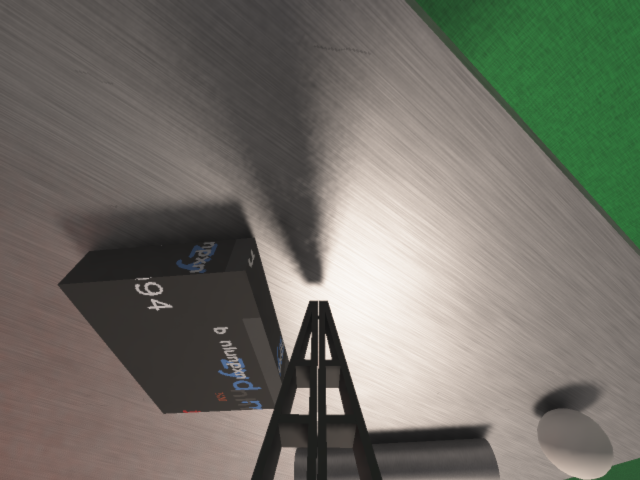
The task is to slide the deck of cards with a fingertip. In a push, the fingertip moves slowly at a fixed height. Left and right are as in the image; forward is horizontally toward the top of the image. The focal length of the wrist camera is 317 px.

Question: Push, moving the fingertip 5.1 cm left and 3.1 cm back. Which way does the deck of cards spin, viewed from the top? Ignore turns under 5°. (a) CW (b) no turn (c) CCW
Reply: a

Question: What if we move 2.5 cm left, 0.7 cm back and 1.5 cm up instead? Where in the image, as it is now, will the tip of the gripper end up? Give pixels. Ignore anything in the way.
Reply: (257, 348)

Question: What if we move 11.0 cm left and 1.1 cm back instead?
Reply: (72, 323)
